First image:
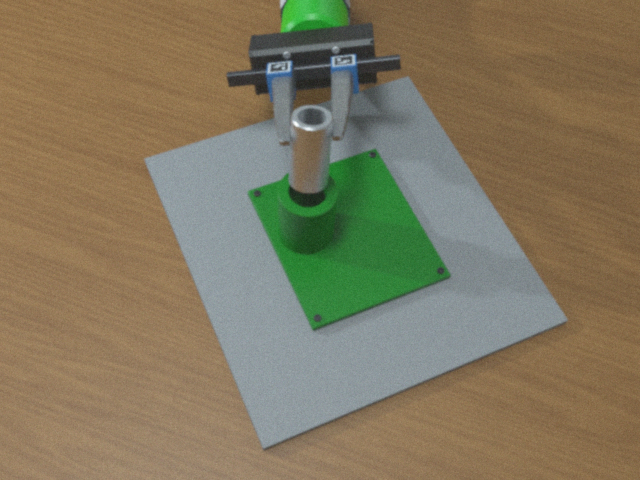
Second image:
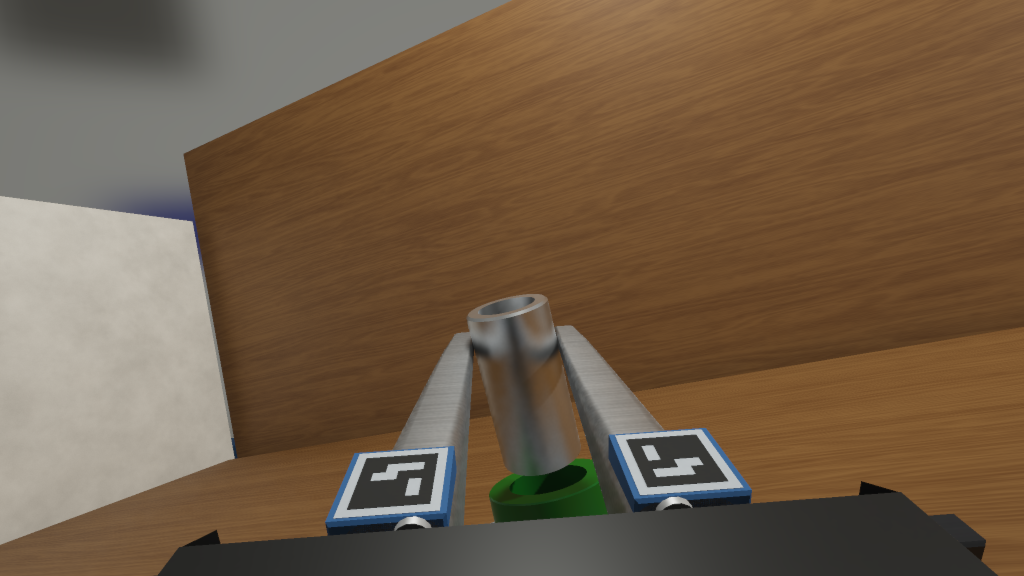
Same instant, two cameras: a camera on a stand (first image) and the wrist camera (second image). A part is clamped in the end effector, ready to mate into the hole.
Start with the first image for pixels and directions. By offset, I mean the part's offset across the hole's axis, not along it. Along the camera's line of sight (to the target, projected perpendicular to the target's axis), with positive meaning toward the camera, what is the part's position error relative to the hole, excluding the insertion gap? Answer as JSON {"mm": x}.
{"mm": -2.1}

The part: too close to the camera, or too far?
Too far

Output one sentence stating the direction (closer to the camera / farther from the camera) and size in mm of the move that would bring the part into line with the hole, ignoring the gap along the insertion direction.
Move it 2.1 mm closer to the camera.

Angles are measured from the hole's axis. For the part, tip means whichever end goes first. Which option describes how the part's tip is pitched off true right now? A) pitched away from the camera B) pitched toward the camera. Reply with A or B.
B

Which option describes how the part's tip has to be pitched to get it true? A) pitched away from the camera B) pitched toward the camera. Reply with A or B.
A

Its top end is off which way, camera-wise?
Away from the camera.
